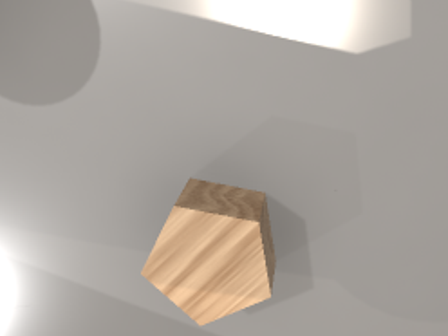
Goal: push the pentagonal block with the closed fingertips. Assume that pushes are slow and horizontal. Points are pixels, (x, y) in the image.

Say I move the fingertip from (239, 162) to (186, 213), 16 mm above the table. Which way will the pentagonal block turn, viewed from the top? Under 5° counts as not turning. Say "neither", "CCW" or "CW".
CCW
